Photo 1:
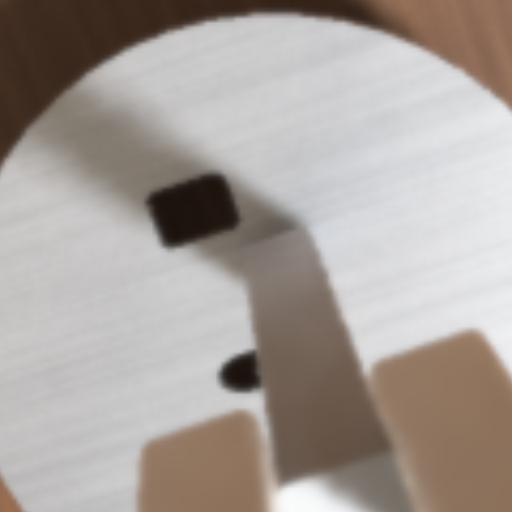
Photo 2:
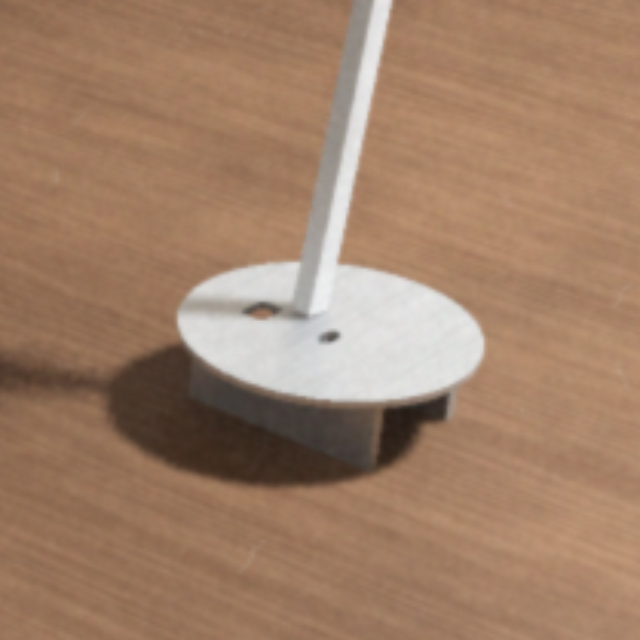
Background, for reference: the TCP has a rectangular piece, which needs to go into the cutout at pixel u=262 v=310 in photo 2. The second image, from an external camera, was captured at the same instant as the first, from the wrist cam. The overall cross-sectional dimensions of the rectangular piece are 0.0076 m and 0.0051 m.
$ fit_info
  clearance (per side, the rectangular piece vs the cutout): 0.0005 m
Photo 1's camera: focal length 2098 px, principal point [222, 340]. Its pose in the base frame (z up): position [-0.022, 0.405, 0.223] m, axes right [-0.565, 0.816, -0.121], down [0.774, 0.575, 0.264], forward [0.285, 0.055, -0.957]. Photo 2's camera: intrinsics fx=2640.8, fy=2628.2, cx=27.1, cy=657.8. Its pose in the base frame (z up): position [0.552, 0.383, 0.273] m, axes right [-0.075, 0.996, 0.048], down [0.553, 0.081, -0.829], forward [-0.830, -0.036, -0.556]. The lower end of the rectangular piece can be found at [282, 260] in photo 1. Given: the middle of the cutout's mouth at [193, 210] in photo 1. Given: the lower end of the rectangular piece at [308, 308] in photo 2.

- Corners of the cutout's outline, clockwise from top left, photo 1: [142, 195], [222, 168], [243, 226], [163, 252]
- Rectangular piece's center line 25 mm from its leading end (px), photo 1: [295, 311]
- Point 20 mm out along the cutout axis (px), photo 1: [163, 255]
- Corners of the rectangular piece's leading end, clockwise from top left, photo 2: [289, 308], [308, 301], [328, 309], [309, 315]
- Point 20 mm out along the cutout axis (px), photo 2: [271, 226]
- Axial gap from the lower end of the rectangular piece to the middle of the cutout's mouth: 0.7 mm
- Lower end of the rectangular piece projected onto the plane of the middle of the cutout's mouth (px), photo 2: [308, 311]
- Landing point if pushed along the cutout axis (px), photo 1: [283, 258]

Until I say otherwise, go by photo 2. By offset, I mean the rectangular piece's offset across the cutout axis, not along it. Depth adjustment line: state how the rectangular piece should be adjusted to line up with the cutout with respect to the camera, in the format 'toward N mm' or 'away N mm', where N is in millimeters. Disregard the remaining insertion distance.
toward 1.9 mm

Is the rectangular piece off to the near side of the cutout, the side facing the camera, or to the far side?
far

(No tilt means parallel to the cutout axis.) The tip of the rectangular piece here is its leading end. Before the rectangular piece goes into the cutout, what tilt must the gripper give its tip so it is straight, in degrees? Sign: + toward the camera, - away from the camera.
-7°

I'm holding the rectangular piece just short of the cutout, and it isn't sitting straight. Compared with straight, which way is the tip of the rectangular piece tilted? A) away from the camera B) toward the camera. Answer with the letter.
B

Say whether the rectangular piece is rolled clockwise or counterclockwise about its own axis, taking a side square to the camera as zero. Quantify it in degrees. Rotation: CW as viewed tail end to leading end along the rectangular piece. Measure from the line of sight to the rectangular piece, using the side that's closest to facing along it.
Hard to tell from this view: probably between 36° clockwise and 6° counterclockwise. I'd look again from closer, or from another side.

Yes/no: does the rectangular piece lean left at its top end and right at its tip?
no

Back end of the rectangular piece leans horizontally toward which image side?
Right

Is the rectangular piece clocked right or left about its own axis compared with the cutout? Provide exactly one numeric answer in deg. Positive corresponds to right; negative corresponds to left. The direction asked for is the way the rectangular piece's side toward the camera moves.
0

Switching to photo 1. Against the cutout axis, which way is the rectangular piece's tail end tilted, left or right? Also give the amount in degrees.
8° right

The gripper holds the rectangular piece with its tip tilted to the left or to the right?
The tip is tilted to the left.
